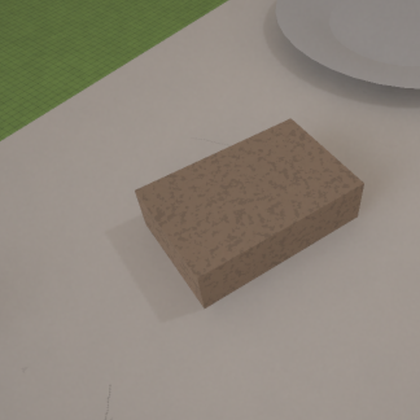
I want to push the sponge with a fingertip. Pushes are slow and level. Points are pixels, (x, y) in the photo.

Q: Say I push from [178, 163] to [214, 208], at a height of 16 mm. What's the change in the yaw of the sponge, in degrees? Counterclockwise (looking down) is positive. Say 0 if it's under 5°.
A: 21
